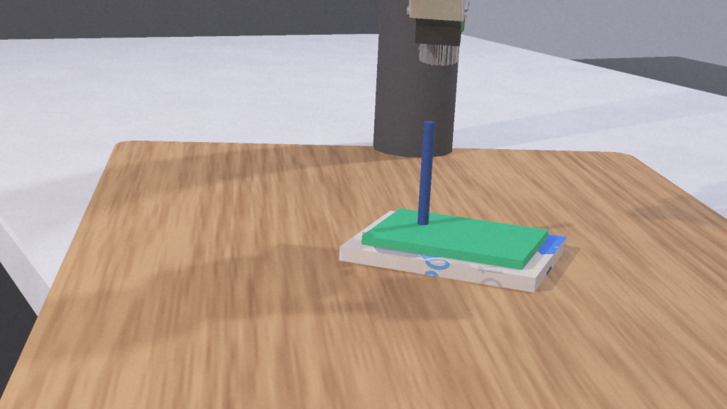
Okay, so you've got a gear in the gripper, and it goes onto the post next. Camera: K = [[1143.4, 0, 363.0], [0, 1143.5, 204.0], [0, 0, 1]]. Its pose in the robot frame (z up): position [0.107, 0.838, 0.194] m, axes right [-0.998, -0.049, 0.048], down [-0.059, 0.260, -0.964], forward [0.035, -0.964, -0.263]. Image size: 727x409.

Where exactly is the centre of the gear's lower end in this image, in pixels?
(438, 59)

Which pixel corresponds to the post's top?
(429, 122)

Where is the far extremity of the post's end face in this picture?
(429, 120)

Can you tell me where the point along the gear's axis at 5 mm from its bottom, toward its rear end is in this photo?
(439, 51)

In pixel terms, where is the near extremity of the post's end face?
(429, 123)

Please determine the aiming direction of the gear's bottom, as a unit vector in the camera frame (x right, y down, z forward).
[-0.03, 0.91, 0.41]

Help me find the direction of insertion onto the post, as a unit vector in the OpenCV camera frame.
[-0.05, 0.96, 0.26]

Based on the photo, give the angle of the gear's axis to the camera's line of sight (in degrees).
73°

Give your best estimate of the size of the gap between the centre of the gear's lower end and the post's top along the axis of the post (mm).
34.8 mm

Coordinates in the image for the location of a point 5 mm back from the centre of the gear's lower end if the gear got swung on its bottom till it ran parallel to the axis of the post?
(439, 50)

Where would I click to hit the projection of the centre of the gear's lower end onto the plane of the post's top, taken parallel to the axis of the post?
(434, 121)

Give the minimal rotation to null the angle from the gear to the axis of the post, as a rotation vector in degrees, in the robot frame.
[9, -1, 0]

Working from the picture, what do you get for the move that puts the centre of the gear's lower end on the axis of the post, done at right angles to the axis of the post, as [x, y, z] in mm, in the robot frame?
[2.8, 1.5, 0.0]

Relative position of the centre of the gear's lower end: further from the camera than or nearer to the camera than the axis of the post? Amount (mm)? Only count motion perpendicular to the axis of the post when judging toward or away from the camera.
Hard to tell from this view: probably between 6.0 mm nearer and 7.0 mm further. A closer look or another angle would help.

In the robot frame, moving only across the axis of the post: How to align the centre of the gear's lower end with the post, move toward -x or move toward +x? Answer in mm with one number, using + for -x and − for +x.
-2.8

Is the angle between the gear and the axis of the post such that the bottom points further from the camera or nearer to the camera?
further

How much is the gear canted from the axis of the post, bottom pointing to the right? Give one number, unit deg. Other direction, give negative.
0

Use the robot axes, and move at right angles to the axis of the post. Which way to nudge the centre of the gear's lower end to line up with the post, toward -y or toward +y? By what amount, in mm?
Unclear from this view: probably between 4.0 mm -y and 9.0 mm +y. A closer look or another angle would help.
